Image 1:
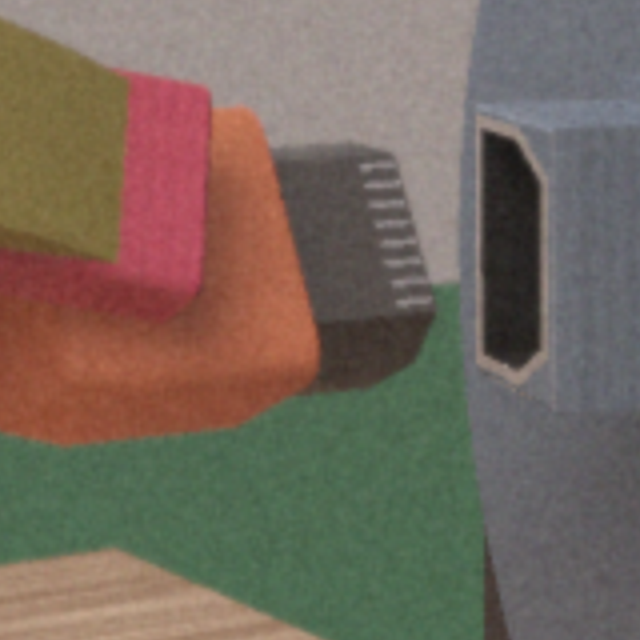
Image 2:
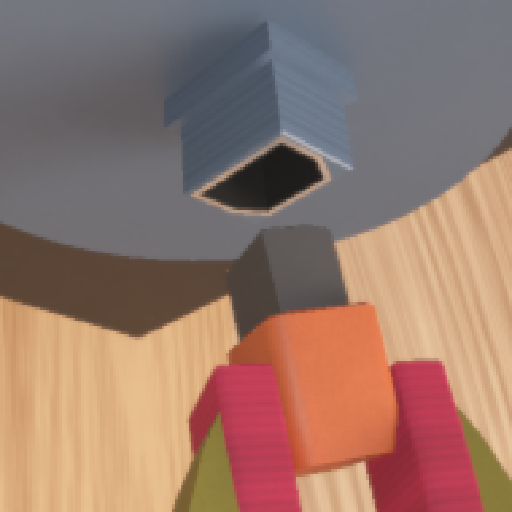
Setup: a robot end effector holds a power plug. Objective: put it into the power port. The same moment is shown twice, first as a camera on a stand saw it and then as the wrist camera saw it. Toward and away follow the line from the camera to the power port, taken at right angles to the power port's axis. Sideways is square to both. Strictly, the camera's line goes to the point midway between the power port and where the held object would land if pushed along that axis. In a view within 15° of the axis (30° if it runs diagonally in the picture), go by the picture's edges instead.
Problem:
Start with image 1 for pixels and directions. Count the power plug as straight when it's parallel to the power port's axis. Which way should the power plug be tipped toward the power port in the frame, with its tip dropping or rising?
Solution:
dropping
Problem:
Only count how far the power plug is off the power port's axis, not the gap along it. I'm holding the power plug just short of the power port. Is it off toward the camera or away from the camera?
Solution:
It's off toward the camera.
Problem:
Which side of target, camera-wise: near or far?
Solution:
Near.
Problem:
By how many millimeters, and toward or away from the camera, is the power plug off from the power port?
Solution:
0.9 mm toward the camera.
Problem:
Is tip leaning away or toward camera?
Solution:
away
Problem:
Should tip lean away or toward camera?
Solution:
toward
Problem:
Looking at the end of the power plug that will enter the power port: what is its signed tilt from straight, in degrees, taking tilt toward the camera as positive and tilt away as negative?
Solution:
-13°
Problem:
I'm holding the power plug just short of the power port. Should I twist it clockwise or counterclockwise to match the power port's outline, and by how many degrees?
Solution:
Clockwise, 27 degrees.
